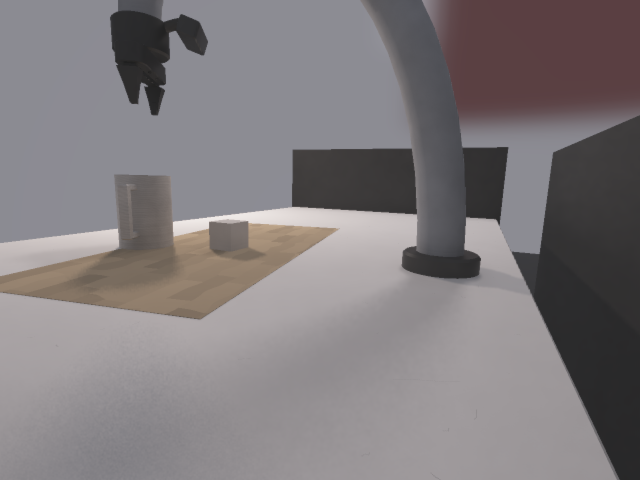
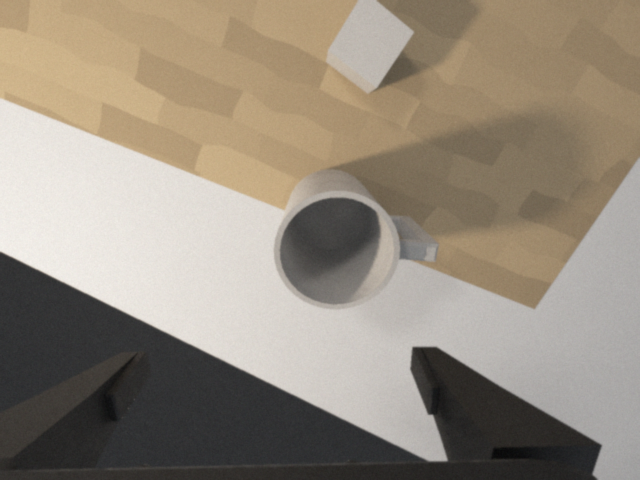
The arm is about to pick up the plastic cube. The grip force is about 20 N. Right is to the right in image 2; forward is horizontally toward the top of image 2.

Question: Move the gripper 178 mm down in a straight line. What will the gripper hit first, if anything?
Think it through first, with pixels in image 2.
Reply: Path of the gripper's tip: (280, 360) to (301, 217)
Height above the table: 197 mm to 20 mm
After 115 mm, a finger hits the mug at (391, 264).
Answer: The mug
